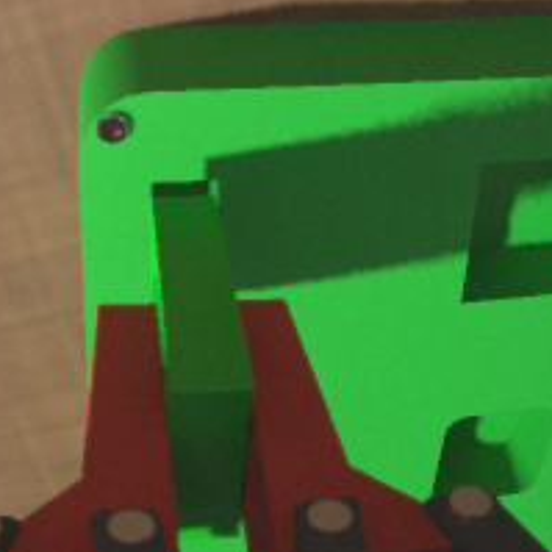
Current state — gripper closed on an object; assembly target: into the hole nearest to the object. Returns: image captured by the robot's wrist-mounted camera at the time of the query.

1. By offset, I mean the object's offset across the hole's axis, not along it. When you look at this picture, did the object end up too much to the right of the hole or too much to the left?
left
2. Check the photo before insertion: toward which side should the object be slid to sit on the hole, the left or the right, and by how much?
The right, 1 mm
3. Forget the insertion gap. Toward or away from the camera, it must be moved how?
Away from the camera
